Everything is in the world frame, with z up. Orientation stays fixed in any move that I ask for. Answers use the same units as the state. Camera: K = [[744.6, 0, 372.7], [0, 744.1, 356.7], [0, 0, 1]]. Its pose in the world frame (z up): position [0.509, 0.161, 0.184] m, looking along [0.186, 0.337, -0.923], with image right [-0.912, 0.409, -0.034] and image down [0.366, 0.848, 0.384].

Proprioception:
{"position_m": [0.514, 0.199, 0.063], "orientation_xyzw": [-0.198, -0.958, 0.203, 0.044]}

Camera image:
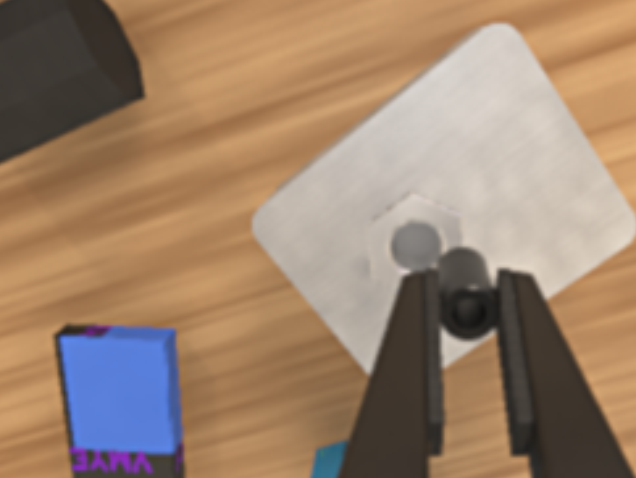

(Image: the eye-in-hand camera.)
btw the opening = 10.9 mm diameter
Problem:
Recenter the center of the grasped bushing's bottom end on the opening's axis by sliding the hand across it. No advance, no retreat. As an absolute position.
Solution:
[0.521, 0.197, 0.063]
